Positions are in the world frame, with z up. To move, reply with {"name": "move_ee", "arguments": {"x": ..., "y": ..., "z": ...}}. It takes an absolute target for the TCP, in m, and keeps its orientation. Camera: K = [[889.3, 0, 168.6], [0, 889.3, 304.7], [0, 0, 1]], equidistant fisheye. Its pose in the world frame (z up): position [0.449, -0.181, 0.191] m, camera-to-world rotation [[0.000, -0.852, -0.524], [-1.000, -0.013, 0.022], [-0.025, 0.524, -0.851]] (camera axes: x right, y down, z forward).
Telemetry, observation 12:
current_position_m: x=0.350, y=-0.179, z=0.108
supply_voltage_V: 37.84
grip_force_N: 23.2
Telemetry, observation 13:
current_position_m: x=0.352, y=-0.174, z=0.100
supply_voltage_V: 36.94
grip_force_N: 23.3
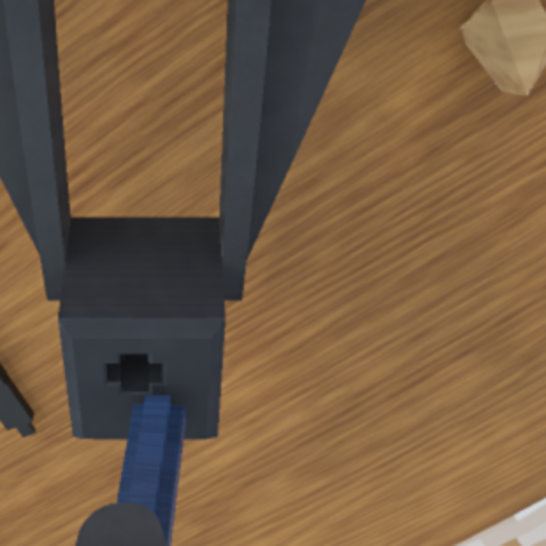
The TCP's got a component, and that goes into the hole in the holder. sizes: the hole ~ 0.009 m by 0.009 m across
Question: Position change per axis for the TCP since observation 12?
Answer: x=0.002, y=0.005, z=-0.008
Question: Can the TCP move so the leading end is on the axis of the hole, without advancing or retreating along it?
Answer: {"name": "move_ee", "arguments": {"x": 0.359, "y": -0.170, "z": 0.101}}
